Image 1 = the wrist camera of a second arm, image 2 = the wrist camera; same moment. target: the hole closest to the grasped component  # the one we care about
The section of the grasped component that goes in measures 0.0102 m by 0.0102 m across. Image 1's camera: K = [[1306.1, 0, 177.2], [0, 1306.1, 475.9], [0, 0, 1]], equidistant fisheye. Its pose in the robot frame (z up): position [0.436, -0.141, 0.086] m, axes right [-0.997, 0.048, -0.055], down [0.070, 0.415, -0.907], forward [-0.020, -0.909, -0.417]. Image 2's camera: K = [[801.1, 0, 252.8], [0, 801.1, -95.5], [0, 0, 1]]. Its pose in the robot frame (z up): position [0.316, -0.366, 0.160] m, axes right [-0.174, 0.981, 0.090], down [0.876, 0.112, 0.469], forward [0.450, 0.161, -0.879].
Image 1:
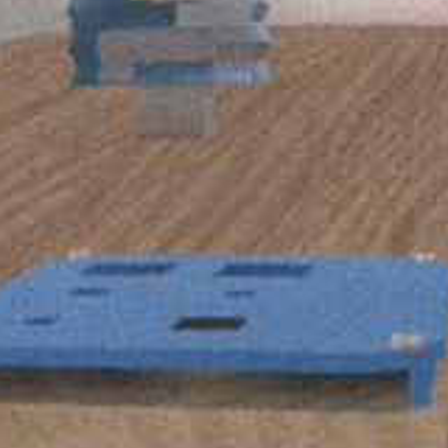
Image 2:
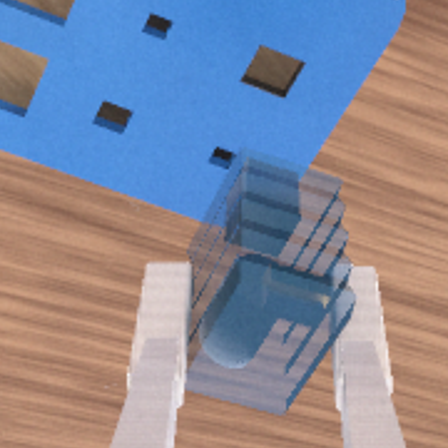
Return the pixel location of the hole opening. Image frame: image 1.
(209, 323)
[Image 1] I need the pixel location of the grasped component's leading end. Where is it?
(175, 136)
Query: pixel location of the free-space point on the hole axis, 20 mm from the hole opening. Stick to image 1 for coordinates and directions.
(206, 192)
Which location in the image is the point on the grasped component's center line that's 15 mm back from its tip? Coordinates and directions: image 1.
(172, 36)
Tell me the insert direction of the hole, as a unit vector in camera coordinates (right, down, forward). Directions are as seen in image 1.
[0.03, 0.95, 0.30]
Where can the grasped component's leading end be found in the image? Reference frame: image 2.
(262, 182)
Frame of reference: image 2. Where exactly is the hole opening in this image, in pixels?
(272, 72)
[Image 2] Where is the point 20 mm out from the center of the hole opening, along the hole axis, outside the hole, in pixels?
(272, 135)
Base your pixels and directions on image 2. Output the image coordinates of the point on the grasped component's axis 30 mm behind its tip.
(262, 328)
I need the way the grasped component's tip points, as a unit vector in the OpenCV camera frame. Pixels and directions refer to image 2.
[0.01, -0.43, 0.90]
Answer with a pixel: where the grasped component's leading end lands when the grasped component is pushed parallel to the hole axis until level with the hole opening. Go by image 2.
(264, 87)
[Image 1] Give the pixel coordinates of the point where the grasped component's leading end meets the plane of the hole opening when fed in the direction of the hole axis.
(181, 322)
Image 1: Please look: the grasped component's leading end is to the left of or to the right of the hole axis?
Left
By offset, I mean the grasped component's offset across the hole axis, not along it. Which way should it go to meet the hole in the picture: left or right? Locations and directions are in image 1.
Right
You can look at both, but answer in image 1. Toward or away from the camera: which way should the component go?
Toward the camera
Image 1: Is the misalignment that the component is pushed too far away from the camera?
Yes
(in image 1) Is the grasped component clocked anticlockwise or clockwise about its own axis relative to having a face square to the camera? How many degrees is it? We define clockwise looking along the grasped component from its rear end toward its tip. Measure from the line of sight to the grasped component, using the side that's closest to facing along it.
Clockwise, 10 degrees
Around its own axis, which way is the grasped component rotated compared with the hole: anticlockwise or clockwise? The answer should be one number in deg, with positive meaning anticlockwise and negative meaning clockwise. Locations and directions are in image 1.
2
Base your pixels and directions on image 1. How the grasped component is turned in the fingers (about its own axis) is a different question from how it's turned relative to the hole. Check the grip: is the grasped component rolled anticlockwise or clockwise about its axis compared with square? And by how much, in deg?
Clockwise, 22 degrees
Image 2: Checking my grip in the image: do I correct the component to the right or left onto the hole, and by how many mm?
Right, 1.8 mm
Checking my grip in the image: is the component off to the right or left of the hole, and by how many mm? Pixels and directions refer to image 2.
Left, 1.8 mm
